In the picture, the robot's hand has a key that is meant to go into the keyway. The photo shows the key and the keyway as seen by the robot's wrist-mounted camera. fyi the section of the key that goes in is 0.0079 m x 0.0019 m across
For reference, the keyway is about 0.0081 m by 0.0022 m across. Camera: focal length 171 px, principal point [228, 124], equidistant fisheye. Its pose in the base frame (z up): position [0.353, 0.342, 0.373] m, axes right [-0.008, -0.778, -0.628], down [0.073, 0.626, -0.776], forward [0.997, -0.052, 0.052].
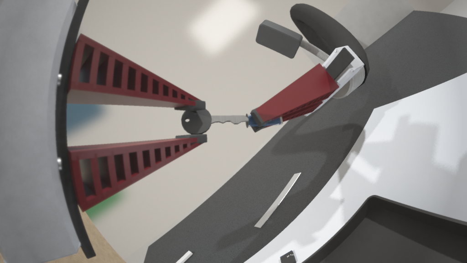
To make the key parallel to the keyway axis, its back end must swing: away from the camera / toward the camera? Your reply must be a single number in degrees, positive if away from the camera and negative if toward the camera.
2
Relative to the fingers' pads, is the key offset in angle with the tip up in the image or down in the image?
down
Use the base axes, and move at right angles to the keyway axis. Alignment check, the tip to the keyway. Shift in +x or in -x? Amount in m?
Can't tell exactly from this view: probably between 0.002 m +x and 0.020 m +x. I'd look again from closer, or from another side.
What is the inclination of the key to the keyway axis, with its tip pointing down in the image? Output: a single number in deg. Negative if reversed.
2
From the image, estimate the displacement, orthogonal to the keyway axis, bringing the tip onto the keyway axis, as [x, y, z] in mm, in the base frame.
[9.8, 0.7, 0.6]
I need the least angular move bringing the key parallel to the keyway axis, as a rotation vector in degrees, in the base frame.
[-2, 1, -2]
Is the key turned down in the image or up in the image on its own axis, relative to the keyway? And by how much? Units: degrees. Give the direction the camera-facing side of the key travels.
Hard to tell from this view: somewhere between 25 deg up and 27 deg down. I'd look again from closer, or from another side.
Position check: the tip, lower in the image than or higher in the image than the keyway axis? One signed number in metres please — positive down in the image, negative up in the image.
-0.001
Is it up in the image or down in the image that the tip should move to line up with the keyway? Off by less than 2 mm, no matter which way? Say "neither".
neither
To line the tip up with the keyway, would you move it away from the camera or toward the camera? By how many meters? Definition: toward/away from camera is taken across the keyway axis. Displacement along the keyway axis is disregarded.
Hard to tell from this view: probably between 0.005 m toward and 0.013 m away. A closer look or another angle would help.
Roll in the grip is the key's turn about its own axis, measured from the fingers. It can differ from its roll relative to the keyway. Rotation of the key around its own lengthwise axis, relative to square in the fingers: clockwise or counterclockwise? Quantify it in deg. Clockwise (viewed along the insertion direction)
Hard to tell from this view: somewhere between 16 deg clockwise and 37 deg counterclockwise. I'd look again from closer, or from another side.
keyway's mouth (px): [247, 120]
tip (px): [248, 119]
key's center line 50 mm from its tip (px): [190, 120]
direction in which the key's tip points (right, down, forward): [0.99, -0.01, 0.14]
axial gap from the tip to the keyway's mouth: 0.001 m
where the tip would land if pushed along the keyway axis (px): [249, 119]
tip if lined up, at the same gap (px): [245, 120]
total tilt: 3 deg
